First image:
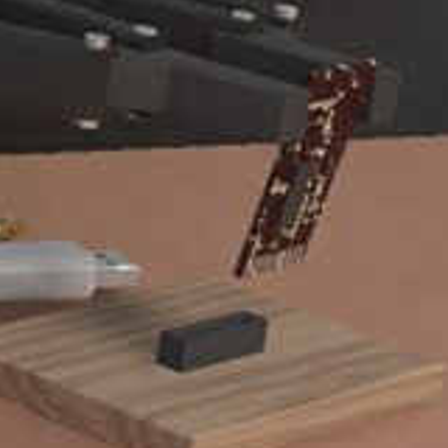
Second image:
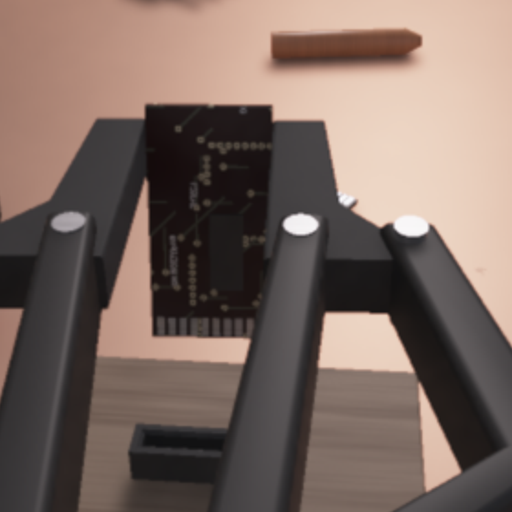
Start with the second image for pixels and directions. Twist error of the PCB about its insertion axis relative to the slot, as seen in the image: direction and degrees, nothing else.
counterclockwise 3°
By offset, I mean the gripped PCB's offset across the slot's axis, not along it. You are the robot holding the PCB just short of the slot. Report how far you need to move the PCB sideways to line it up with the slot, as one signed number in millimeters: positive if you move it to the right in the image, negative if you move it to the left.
-2 mm
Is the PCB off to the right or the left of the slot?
It's off to the right.
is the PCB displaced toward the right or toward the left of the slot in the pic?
toward the right
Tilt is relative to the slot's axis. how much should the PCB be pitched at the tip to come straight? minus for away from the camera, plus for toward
-13°
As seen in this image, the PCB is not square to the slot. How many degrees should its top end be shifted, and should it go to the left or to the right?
2 degrees, to the left
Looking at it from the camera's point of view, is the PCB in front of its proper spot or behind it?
behind
